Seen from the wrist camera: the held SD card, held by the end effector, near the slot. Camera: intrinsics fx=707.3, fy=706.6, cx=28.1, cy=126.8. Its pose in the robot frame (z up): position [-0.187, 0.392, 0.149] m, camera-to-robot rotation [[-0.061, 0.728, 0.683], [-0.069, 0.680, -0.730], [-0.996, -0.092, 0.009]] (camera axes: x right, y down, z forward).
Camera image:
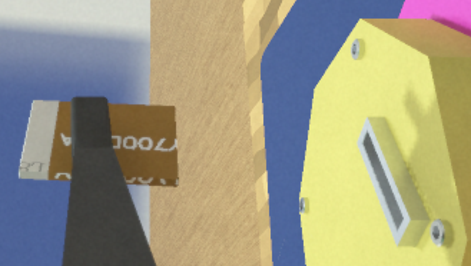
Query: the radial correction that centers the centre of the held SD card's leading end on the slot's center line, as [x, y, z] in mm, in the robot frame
[9.2, -0.4, -0.9]
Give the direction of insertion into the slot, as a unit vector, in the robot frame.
[-0.10, 0.00, -0.99]
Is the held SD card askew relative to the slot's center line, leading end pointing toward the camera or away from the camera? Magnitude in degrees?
Toward, 3 degrees
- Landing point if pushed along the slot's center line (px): (395, 148)
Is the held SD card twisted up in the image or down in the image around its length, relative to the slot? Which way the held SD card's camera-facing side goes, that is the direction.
Up
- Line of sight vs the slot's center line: 68 degrees
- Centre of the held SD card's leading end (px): (176, 144)
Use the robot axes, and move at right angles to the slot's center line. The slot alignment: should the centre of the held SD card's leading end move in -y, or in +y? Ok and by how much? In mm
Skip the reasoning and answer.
-y, 0.4 mm
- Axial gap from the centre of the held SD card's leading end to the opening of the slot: 44.6 mm
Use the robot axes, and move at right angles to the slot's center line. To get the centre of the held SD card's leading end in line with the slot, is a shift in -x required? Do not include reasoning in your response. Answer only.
No
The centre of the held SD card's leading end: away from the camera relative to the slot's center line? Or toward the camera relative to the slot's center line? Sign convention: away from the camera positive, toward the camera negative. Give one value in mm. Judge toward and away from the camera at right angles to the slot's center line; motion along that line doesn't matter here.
-6.8
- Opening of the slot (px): (381, 178)
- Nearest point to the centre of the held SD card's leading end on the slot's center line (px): (171, 173)
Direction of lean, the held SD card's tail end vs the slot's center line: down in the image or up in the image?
Up
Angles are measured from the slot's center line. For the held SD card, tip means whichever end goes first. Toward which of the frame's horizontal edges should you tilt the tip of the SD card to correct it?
Toward the top edge
